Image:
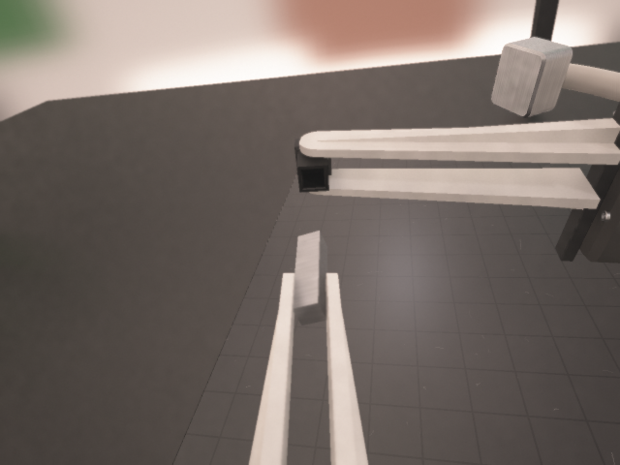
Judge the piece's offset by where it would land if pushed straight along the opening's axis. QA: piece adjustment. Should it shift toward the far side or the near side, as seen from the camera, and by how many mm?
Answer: Near side, 12.5 mm
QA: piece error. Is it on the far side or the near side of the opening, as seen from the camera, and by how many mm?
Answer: Far side, 12.5 mm
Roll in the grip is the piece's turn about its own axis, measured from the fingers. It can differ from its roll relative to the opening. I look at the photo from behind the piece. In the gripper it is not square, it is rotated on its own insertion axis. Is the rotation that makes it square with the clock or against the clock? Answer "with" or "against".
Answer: with
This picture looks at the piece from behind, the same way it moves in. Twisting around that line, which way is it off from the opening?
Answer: Counterclockwise.
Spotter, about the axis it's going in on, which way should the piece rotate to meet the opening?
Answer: Clockwise
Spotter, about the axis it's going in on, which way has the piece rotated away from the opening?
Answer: Counterclockwise
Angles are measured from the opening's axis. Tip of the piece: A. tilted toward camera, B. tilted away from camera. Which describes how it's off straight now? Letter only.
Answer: B
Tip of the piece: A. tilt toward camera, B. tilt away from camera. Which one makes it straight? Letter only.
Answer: A
